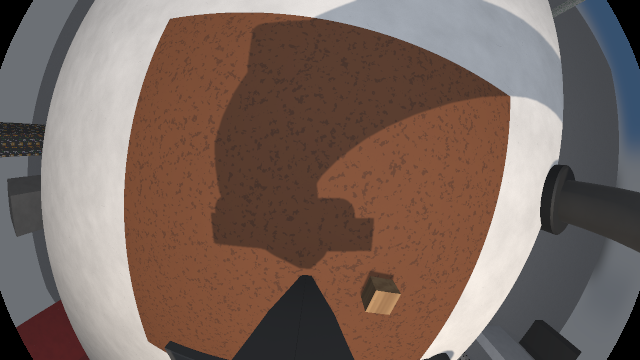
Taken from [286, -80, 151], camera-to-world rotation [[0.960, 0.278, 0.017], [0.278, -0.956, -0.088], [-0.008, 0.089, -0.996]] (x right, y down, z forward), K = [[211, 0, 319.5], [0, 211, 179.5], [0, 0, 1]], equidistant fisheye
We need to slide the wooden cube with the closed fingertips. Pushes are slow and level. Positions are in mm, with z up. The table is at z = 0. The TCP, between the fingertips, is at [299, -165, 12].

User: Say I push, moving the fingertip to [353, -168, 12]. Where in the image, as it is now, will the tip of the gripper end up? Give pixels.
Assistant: [371, 294]

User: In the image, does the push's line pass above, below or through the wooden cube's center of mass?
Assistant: Through it

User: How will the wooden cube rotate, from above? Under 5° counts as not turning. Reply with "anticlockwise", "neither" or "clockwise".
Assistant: neither

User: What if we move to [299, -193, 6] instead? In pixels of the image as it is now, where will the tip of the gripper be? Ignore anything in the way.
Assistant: [298, 299]

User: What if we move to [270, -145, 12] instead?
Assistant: [274, 243]

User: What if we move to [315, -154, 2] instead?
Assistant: [330, 264]

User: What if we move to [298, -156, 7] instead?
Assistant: [308, 264]
